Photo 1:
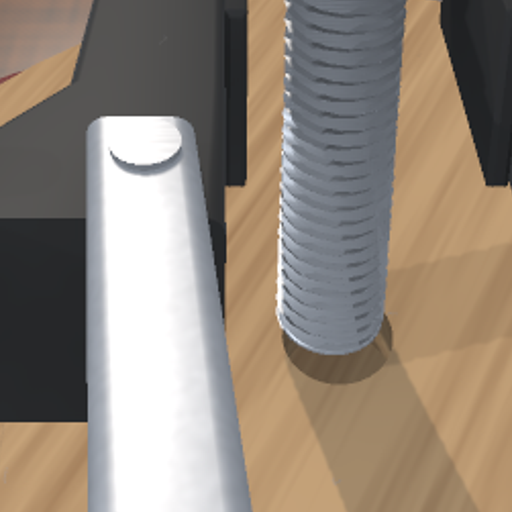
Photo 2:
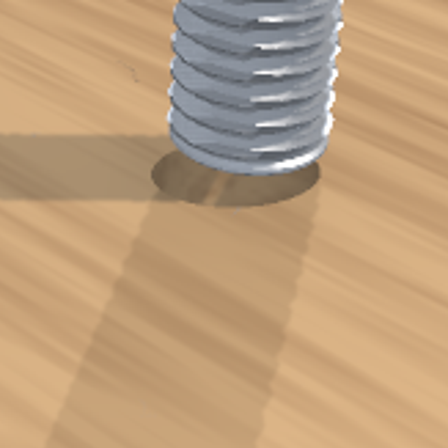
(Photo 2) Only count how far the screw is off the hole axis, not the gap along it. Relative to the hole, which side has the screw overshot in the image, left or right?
Right
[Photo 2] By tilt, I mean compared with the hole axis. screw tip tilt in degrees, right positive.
-5
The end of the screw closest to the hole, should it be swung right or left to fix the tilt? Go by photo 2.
It should be swung right.
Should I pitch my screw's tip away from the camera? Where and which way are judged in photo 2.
No.
